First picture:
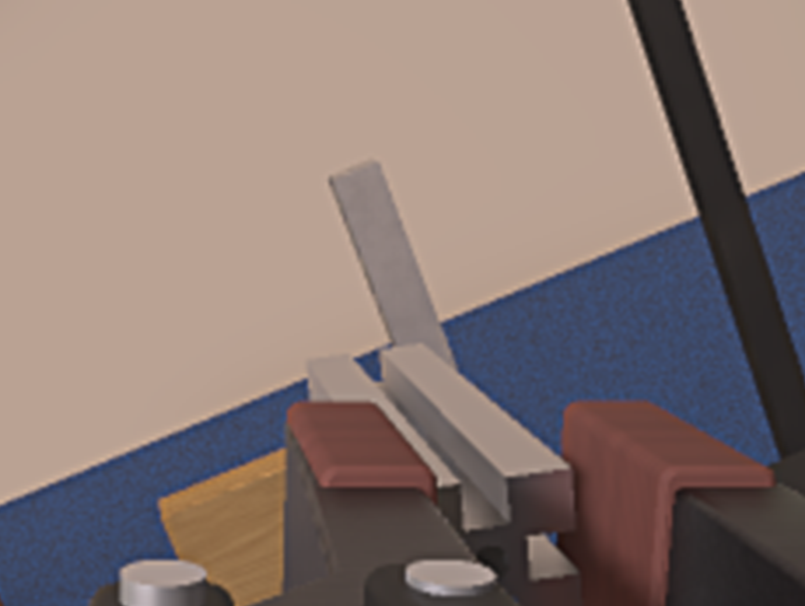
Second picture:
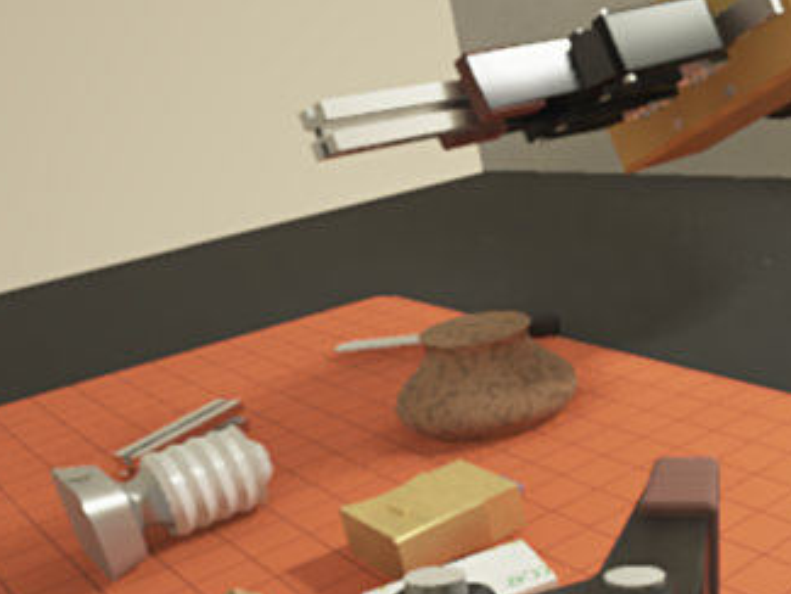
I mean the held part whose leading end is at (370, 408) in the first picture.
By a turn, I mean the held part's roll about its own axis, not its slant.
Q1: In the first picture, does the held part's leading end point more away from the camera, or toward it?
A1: away

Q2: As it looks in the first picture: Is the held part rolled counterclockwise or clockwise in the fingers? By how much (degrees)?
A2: counterclockwise, 8.2°

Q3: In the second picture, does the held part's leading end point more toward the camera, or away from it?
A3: toward
